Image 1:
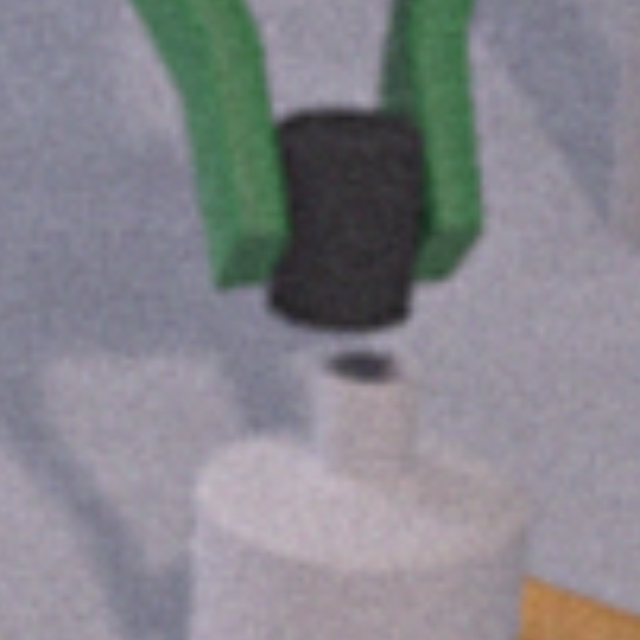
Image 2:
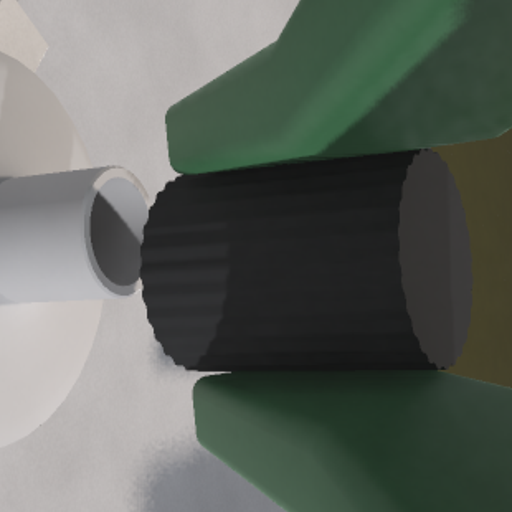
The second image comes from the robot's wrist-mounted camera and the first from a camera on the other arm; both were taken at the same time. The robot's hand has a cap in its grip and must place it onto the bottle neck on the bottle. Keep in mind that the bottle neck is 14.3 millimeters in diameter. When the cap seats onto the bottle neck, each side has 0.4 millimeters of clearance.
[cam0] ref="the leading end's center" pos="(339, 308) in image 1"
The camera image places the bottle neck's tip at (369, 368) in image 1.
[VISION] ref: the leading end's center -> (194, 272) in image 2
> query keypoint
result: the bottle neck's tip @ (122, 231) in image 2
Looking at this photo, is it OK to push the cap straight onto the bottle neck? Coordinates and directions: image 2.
No. Shift the cap 4.8 mm toward the top of the picture. Then slide it straight on.
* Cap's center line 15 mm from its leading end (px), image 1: (345, 204)
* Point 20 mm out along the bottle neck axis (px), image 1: (378, 231)
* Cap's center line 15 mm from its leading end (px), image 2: (328, 264)
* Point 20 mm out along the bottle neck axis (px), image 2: (290, 217)
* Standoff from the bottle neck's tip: 8.8 mm
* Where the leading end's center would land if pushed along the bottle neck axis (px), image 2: (123, 276)
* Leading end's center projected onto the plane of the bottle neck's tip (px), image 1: (335, 368)
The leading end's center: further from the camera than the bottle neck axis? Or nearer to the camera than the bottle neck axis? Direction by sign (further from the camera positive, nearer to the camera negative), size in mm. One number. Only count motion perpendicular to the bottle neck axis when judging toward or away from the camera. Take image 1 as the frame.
-0.8
